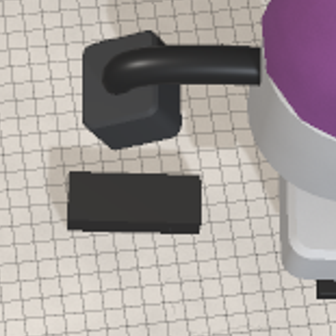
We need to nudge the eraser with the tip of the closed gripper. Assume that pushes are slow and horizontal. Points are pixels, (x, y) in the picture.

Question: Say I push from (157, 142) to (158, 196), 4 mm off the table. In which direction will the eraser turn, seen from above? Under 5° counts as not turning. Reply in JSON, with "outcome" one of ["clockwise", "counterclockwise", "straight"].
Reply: {"outcome": "clockwise"}
